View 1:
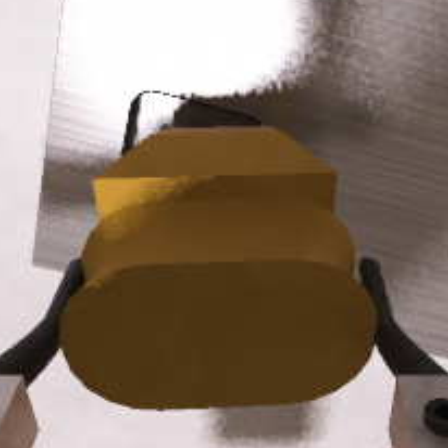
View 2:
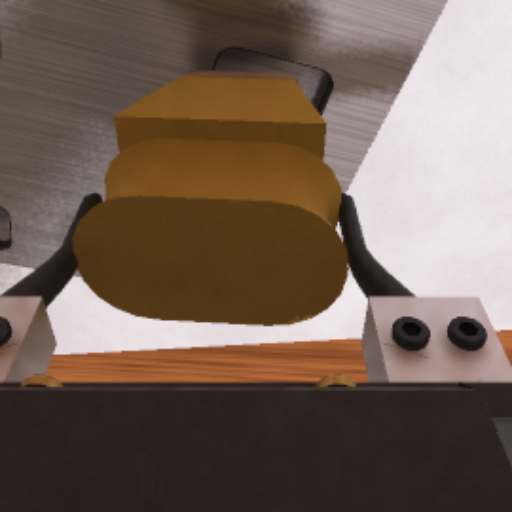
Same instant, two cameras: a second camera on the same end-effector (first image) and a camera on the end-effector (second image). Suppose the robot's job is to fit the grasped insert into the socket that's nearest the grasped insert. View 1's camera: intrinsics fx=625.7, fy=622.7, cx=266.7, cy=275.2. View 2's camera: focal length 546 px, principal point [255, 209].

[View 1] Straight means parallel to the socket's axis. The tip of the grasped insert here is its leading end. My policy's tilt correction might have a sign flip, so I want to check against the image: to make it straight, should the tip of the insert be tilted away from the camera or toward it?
The tip should be tilted away from the camera.

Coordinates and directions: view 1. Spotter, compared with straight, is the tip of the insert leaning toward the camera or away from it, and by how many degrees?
Toward the camera, 7°

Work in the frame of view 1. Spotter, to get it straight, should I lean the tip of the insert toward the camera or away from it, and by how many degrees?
Away from the camera, 7°

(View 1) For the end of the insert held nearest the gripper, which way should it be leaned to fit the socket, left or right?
left

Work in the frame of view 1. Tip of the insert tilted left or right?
Left

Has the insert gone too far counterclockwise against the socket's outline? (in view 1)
Yes

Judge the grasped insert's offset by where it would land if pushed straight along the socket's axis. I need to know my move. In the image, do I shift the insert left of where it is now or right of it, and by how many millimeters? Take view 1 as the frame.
Left of it, 7.3 mm
